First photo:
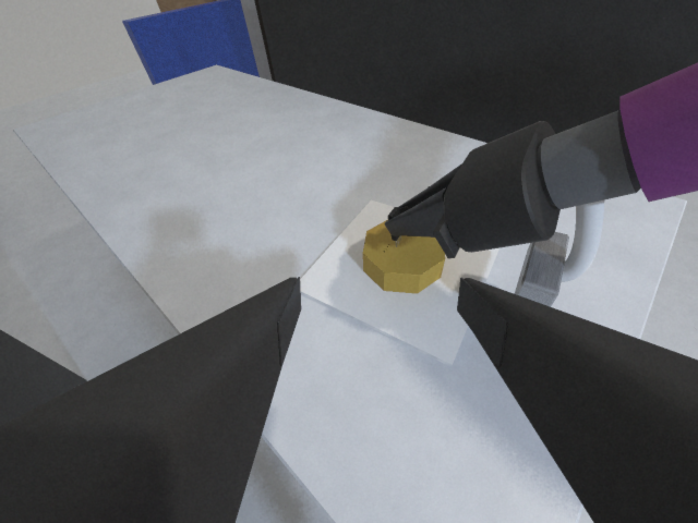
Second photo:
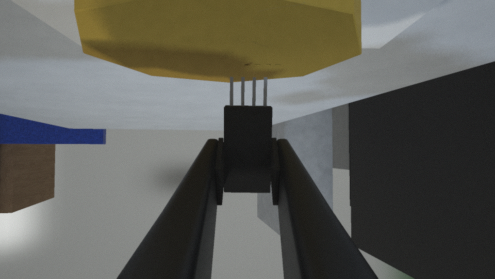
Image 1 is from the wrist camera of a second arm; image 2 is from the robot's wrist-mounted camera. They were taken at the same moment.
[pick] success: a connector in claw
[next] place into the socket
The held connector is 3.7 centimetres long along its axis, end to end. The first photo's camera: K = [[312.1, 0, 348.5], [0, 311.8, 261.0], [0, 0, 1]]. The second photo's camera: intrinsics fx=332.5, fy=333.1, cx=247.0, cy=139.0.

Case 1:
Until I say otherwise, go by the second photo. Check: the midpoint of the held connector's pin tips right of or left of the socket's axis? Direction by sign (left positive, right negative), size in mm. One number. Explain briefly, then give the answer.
Tip at (248, 77), socket at (262, 64)
Gap along the axis ≈ 6.6 mm
Pushed straight in, it lands at (248, 56)
Its miss has a component of 13.9 px left
Scale that way ≈ 3.07 px/mm
Offset = 13.9 / 3.07 = 4.5 mm
Final answer: +4.5

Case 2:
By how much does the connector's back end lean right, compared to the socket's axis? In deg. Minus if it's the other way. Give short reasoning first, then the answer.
Tip at (248, 77)
30 mm back along its center line: (247, 171)
If it were straight, that would be at (248, 174)
The difference has a component of 1.8 px left
At about 3.17 px/mm, that's 1.8 / 3.17 = 0.6 mm
Its back end leans asin(0.6 / 30) = 1° that way, so its tip points right
Final answer: -1

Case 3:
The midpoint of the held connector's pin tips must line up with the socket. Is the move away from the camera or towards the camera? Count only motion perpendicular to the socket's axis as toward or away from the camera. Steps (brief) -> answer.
The second photo: tip at (248, 77), socket at (262, 64)
The first photo: tip at (398, 243), socket at (386, 247)
Let g be the gap along the axis, d the offset away from the second photo's camera, and s the offset to the right in the second photo
s ≈ -4.5 mm
In the second photo it looks 3.6 mm out along the axis: 0.97 g + 0.25 d + 0.01 s = 3.6
In the first photo it looks 11.5 mm across the axis (right is positive): -0.92 d - 0.39 s = 11.5
Solving: g = 6.5 mm, d = -10.6 mm
Final answer: Away

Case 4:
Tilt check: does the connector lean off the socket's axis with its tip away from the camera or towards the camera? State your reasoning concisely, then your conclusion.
If it were straight, the connector would be seen about 77° from end-on
It's seen about 89° from end-on
Its back end leans 89 - 77 = 12° away from the camera, so its tip points towards the camera
Final answer: Towards

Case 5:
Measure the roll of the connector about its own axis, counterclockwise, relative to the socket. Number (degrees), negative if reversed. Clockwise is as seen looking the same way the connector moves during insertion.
+1

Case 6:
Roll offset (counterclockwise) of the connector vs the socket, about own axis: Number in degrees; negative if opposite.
+1
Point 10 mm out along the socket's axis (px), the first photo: (386, 240)
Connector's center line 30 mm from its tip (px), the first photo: (394, 217)
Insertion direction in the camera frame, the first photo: [0.06, 0.68, 0.73]
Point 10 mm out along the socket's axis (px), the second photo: (262, 94)
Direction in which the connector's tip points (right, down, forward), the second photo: [0.01, -0.98, -0.18]
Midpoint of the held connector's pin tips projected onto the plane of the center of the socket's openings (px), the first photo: (398, 248)
